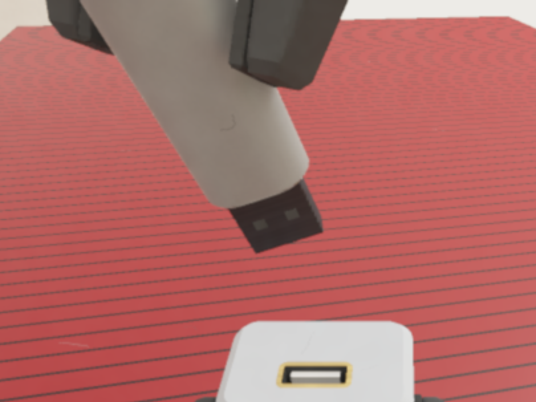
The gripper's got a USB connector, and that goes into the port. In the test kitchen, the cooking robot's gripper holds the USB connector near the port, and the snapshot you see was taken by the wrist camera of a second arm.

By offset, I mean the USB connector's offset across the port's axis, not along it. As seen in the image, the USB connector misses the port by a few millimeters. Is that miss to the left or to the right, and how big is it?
To the left, 1.4 mm

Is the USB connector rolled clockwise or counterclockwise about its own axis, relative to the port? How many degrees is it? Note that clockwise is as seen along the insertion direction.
9° counterclockwise

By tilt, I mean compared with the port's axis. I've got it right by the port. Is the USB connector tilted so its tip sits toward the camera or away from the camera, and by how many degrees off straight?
Tip away from the camera, 8°

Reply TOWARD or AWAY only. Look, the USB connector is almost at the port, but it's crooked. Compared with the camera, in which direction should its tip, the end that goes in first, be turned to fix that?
TOWARD

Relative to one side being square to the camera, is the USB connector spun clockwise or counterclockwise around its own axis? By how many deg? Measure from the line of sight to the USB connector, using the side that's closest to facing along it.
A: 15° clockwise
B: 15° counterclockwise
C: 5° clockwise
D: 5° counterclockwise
A

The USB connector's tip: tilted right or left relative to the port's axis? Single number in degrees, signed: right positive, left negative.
16

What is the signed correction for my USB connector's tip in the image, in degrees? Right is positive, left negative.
-16°

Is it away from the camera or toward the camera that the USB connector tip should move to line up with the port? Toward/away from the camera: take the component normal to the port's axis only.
Toward

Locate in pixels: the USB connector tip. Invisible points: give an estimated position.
(289, 235)

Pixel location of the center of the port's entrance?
(314, 374)

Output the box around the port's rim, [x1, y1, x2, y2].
[280, 365, 347, 384]

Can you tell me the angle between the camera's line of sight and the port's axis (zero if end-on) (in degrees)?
45

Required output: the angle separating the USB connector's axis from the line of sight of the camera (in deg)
51

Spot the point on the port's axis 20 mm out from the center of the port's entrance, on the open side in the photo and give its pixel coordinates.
(304, 294)

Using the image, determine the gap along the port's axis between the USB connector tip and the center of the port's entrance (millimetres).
31.5

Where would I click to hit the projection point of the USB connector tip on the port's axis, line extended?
(298, 239)

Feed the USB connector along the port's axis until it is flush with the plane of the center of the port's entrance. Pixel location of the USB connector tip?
(307, 370)
